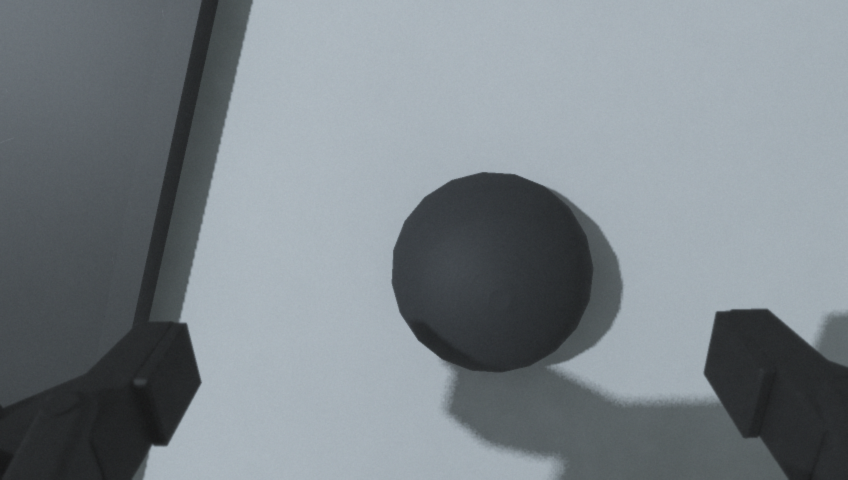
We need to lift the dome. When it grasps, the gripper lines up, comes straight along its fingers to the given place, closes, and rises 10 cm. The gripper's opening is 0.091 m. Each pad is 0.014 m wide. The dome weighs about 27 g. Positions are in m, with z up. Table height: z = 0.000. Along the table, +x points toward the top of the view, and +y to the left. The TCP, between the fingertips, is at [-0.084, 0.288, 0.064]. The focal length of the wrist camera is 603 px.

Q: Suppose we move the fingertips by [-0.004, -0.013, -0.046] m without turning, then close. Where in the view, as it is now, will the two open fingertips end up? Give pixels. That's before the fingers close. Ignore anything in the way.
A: [318, 302] and [678, 294]

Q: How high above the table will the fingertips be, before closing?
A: 0.018 m

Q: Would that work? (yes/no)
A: no
